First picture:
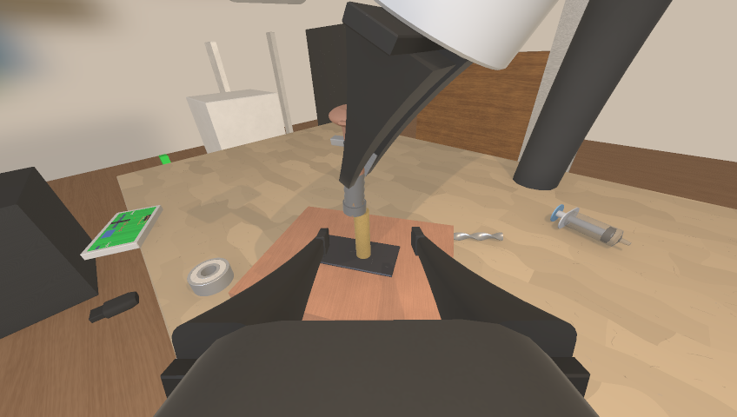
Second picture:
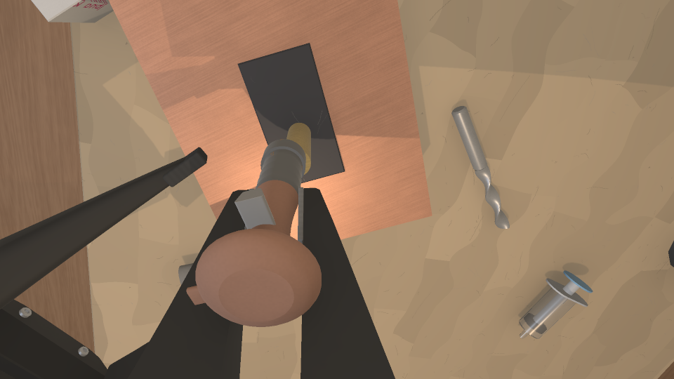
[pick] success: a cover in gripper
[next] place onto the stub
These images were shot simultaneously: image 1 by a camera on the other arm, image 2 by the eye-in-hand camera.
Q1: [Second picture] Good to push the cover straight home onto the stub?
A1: Not yet. Tilt the cover's tail end 4 degrees toward the camera, pivoting on its leading end. Shift the cover 5.2 mm right and 2.1 mm away from the camera. Then guide it straight on.
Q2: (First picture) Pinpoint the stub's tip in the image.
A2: (361, 210)
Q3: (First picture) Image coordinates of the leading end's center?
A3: (354, 210)
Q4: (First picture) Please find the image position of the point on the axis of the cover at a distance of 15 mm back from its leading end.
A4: (354, 194)
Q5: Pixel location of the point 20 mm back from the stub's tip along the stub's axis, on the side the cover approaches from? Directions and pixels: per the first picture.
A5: (359, 188)
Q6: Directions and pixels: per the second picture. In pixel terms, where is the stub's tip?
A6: (296, 163)
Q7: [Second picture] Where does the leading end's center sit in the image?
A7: (284, 158)
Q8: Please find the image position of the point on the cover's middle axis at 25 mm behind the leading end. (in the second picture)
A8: (279, 186)
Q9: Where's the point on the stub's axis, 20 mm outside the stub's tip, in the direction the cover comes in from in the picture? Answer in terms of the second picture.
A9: (294, 181)
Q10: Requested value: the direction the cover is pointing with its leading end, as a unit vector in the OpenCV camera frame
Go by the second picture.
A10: [-0.05, -0.49, 0.87]
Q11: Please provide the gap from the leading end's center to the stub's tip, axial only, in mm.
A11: 2.1
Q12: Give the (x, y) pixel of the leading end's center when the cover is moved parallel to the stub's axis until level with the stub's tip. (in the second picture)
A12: (285, 157)
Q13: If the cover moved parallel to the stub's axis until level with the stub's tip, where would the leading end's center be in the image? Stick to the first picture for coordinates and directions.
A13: (354, 212)
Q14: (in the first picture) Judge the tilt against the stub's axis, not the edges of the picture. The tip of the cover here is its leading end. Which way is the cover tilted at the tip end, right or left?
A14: Left
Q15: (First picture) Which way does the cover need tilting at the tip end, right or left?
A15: Right
